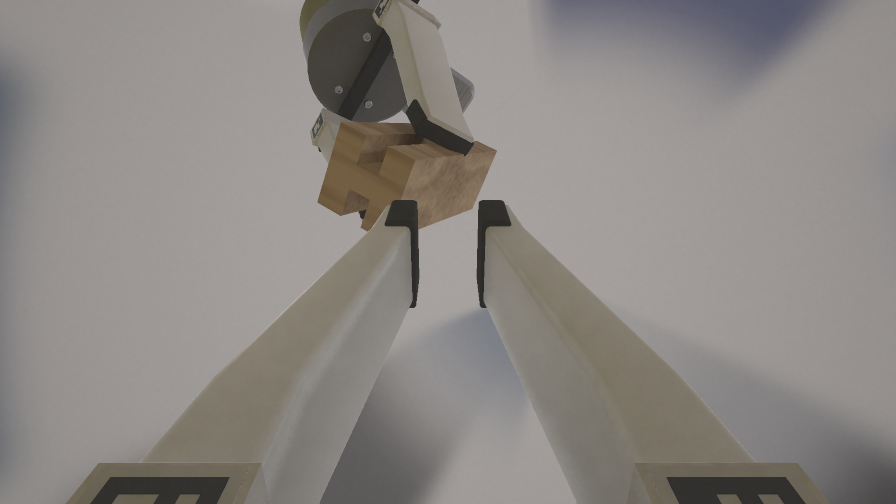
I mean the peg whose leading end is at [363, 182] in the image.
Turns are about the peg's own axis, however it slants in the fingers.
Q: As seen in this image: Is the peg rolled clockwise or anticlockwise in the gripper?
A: anticlockwise

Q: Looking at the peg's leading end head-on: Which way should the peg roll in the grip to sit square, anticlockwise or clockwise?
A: clockwise

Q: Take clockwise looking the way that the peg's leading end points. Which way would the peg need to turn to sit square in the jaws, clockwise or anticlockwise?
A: anticlockwise

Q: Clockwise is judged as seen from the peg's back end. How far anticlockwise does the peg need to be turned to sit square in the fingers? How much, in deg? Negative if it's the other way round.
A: +14
